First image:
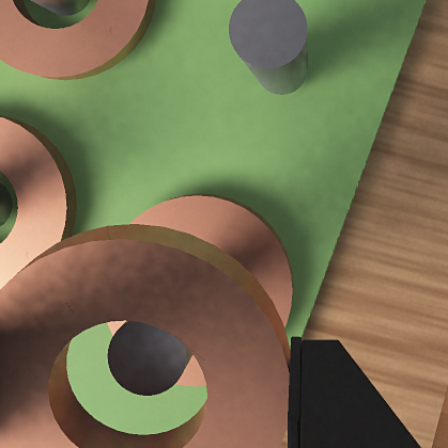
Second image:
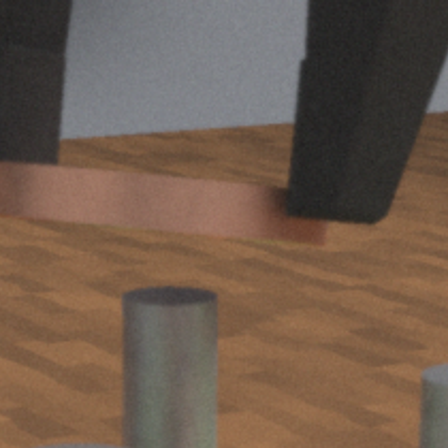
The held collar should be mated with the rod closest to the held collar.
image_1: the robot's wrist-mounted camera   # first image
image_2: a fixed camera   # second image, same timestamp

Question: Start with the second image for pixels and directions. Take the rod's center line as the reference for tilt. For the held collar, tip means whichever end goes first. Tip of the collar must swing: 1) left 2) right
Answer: 2
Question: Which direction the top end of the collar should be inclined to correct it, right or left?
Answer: It should be inclined to the left.
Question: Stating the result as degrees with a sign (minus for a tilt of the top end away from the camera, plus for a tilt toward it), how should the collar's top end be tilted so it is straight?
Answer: +9°
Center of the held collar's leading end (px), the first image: (140, 368)
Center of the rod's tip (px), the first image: (146, 356)
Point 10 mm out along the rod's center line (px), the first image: (130, 378)
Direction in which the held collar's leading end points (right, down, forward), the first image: [0.00, -0.18, 0.98]
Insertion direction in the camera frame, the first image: [0.01, 0.01, 1.00]
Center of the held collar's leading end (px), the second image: (157, 230)
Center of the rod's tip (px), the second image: (169, 295)
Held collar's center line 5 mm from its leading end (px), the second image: (160, 193)
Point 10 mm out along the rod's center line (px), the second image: (169, 222)
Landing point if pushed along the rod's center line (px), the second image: (157, 296)
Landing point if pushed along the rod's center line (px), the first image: (154, 349)
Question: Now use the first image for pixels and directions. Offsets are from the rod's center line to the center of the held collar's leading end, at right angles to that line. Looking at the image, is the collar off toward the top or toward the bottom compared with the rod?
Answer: It's off toward the top of the image.
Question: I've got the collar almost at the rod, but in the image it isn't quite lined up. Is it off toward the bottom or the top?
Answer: top
